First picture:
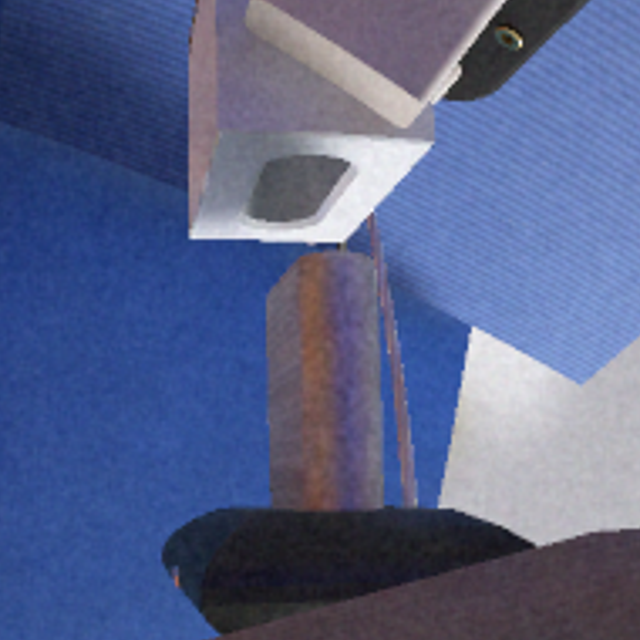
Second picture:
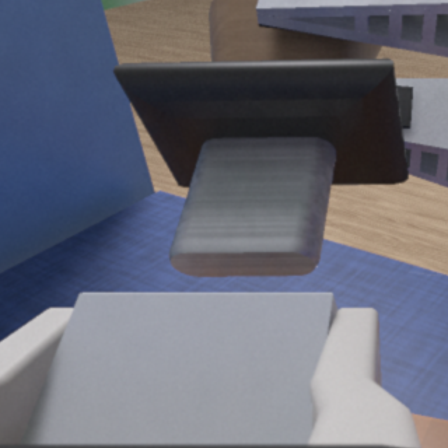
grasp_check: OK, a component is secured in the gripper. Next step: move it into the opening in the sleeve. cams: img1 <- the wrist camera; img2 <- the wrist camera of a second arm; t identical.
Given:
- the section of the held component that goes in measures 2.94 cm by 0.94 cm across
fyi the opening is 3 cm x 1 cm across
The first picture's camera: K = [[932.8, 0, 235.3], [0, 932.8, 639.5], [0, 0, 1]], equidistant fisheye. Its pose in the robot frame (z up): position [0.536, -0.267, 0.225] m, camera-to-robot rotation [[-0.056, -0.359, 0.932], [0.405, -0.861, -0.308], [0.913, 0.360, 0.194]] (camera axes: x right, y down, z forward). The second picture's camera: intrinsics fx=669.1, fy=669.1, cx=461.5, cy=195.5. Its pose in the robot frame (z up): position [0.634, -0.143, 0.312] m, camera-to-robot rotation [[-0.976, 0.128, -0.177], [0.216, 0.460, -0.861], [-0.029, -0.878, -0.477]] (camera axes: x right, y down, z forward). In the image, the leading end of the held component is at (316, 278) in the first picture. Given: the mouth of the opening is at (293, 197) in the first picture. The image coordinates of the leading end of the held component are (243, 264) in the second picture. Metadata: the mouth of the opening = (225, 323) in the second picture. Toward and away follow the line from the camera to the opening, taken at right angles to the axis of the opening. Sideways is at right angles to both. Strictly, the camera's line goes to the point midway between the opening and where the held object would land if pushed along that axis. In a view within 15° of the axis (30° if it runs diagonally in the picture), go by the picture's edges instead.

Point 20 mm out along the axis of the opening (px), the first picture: (296, 347)
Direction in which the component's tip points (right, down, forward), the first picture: [-0.02, -0.99, -0.16]
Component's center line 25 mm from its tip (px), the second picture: (266, 166)
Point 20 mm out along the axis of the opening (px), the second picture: (247, 234)
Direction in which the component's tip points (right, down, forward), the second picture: [0.00, 0.79, -0.61]
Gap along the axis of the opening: 11 mm
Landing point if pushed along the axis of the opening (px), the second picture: (230, 317)
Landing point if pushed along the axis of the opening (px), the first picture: (313, 194)

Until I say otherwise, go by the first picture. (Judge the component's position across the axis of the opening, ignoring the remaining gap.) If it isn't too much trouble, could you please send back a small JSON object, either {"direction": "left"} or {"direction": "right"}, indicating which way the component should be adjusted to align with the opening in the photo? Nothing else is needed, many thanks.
{"direction": "left"}

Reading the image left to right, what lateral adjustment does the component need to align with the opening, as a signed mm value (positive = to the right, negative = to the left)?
-3 mm

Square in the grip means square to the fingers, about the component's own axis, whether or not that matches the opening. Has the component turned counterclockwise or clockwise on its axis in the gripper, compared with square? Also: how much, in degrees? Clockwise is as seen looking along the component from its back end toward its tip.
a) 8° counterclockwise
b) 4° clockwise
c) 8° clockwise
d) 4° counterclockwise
c

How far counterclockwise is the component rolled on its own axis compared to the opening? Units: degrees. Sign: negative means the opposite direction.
-1

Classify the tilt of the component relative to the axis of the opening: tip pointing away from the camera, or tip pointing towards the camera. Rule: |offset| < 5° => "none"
none

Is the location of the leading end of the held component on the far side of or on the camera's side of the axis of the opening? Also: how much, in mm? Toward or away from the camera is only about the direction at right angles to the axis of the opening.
1 mm to the camera's side
